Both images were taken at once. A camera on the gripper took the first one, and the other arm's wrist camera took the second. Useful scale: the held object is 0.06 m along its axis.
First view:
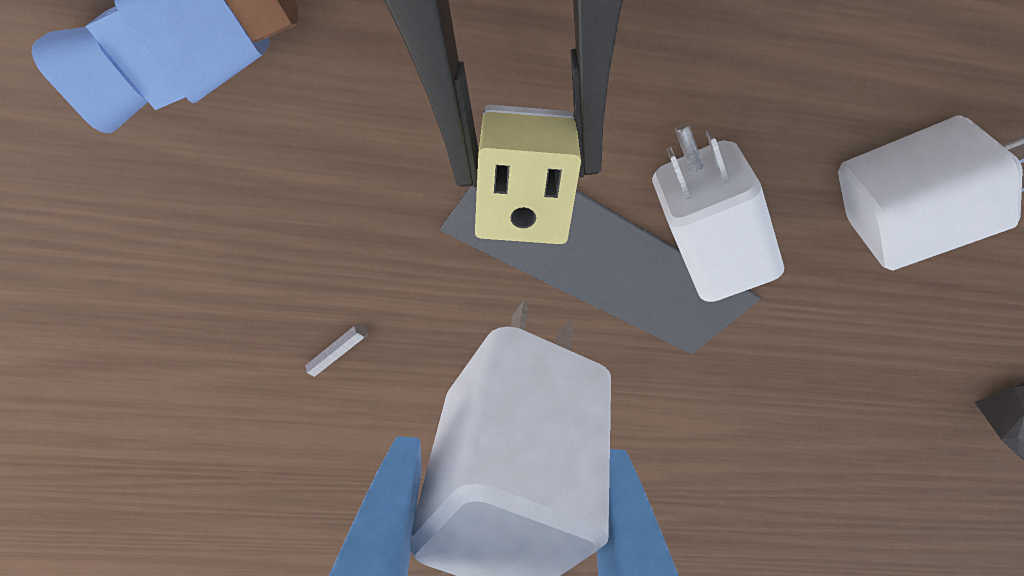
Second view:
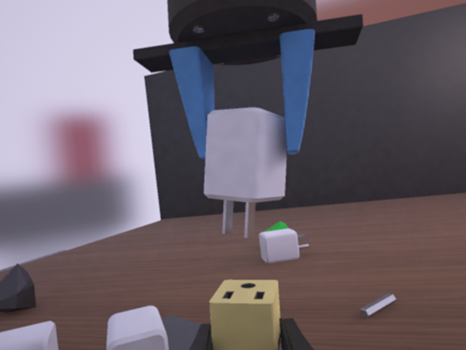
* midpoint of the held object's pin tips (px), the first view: (533, 329)
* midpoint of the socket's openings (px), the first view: (525, 199)
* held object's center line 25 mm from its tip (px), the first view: (522, 406)
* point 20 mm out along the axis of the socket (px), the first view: (525, 248)
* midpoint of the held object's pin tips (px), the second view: (243, 234)
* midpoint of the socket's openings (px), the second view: (245, 290)
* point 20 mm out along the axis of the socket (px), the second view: (242, 242)
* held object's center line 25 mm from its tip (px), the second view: (245, 183)
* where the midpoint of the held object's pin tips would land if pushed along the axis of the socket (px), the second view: (245, 270)
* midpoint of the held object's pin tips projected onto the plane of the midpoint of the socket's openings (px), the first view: (533, 283)
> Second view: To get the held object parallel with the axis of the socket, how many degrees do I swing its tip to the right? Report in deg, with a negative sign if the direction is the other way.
6
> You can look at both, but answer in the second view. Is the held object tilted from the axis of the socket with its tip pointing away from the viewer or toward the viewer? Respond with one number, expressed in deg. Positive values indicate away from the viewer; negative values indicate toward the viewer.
0
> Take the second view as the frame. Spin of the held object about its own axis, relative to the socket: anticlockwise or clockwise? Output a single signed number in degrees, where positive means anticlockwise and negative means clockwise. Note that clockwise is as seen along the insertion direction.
-22
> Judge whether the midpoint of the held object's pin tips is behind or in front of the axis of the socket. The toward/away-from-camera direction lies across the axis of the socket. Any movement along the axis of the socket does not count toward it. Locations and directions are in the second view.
behind
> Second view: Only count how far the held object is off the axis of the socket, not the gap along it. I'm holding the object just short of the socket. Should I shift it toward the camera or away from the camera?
I should shift it toward the camera.
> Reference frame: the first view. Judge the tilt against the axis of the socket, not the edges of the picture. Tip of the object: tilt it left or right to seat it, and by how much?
Left by 6°
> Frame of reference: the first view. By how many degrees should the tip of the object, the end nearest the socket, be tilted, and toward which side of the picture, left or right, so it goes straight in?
6° to the left
